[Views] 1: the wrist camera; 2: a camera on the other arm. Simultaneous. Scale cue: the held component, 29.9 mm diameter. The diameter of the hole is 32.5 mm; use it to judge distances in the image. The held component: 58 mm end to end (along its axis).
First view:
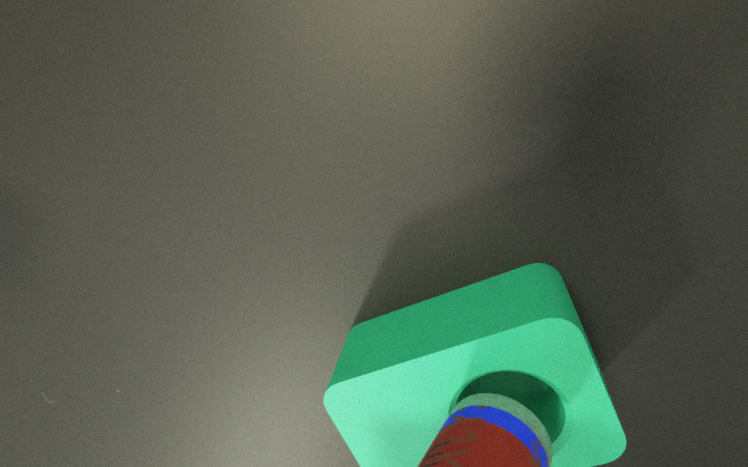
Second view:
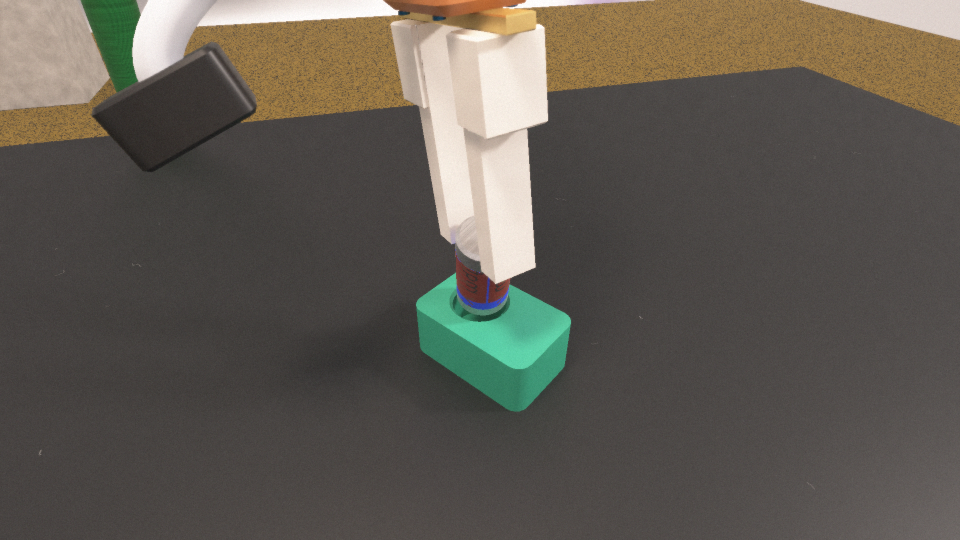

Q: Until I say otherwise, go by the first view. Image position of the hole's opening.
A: x=509, y=420

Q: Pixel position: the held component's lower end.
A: x=499, y=437

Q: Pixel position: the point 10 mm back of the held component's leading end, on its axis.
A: x=490, y=458

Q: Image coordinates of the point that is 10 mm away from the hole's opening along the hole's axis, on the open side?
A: x=512, y=445

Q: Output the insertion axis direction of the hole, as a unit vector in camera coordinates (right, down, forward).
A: [0.17, -0.36, 0.92]

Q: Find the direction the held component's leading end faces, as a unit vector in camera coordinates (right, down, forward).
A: [0.46, -0.23, 0.86]

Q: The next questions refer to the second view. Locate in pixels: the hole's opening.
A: x=479, y=300

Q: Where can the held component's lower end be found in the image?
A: x=482, y=294

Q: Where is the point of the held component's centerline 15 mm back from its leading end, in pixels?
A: x=483, y=280

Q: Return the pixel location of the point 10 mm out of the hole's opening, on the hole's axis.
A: x=479, y=287

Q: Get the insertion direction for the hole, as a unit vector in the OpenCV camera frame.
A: [-0.01, 0.80, 0.60]

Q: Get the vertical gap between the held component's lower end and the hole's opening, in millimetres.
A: 7.3 mm

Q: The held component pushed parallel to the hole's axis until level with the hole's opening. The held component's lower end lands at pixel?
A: x=482, y=303

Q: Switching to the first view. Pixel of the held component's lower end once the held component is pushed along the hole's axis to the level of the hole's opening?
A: x=498, y=419

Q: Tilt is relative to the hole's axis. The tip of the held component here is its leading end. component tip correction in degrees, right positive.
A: -16

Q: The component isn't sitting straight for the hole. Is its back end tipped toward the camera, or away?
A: Toward

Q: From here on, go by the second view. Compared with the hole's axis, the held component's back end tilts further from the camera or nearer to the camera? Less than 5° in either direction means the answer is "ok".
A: Nearer

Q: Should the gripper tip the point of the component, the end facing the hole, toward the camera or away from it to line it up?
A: Toward the camera
